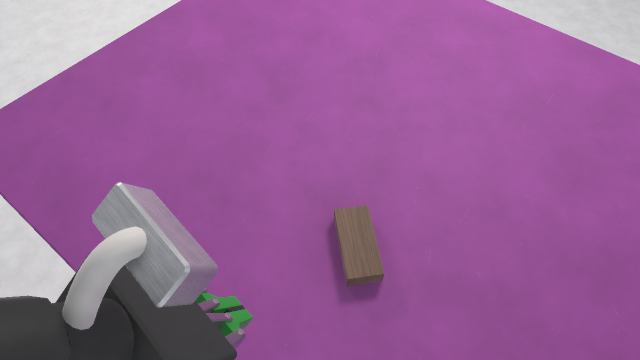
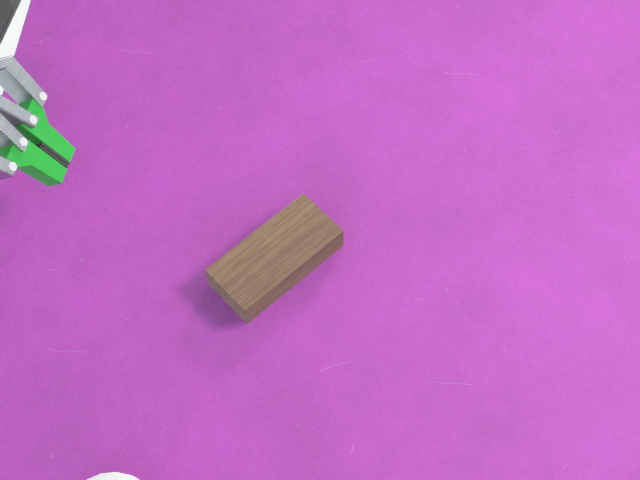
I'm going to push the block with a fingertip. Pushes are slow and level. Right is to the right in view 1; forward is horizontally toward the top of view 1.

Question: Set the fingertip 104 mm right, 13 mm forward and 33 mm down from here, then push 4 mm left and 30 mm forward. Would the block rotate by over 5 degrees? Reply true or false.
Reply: false
